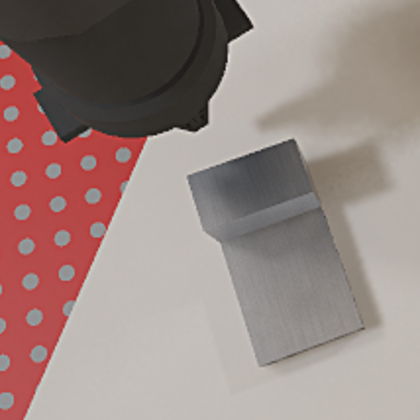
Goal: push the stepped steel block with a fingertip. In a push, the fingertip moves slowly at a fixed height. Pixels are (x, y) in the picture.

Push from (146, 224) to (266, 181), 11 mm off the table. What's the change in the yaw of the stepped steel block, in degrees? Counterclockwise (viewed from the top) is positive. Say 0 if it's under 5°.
-38
